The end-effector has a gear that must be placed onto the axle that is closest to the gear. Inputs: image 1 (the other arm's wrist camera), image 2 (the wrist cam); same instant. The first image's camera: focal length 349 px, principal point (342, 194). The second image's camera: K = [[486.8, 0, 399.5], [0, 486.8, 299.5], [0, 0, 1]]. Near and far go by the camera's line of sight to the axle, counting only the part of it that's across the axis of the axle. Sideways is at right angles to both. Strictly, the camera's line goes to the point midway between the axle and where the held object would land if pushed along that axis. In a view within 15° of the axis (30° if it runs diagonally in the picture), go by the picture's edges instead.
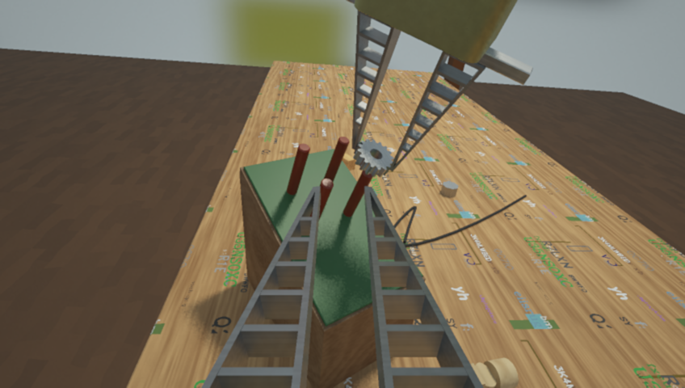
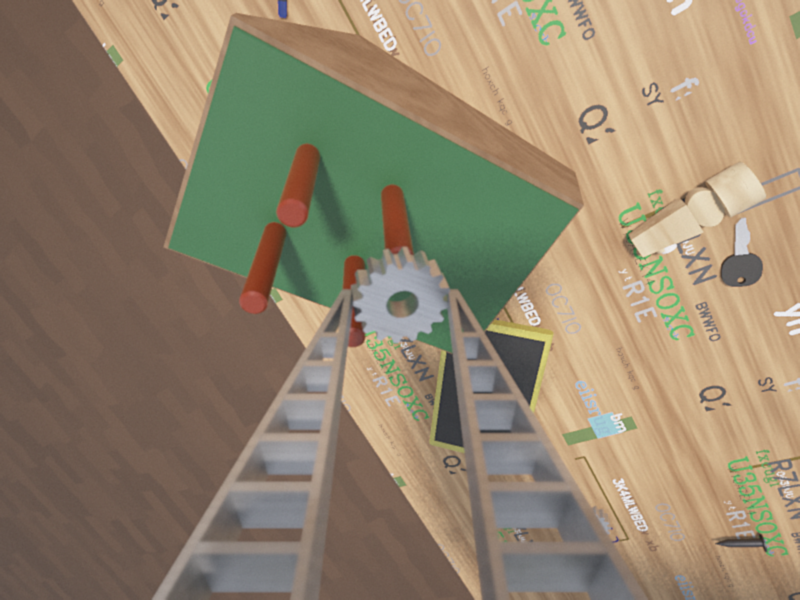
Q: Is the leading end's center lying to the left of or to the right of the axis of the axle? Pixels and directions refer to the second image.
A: left
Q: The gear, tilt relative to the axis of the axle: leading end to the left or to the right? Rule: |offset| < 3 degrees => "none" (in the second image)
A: left
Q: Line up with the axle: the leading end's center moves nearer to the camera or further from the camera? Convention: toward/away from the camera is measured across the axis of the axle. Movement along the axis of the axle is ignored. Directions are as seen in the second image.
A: nearer
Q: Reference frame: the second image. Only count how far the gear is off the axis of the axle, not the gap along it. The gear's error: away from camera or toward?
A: Away from the camera.
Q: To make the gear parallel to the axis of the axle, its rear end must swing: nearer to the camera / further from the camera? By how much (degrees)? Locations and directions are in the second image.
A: 0.1 degrees further
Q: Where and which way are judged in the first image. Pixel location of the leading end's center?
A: (371, 161)
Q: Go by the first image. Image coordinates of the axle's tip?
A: (368, 172)
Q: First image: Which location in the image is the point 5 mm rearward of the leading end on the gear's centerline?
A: (374, 157)
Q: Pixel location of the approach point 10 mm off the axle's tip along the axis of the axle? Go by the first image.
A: (373, 162)
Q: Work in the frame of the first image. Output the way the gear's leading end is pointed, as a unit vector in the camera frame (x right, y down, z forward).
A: [-0.38, 0.57, 0.73]
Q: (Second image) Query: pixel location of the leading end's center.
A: (397, 288)
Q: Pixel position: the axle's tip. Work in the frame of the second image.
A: (400, 260)
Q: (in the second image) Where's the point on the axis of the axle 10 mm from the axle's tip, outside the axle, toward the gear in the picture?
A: (402, 278)
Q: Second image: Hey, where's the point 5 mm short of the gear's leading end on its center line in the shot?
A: (400, 298)
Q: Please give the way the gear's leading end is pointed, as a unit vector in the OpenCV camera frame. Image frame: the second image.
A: [-0.17, -0.56, 0.81]
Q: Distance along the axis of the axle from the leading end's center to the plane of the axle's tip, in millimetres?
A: 12 mm
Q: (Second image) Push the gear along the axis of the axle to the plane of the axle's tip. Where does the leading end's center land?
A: (395, 267)
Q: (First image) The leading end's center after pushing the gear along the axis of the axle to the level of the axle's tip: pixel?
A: (365, 172)
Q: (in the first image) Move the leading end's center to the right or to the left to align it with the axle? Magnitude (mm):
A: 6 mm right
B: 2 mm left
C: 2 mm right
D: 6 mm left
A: C
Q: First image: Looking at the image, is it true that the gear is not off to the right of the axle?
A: Yes
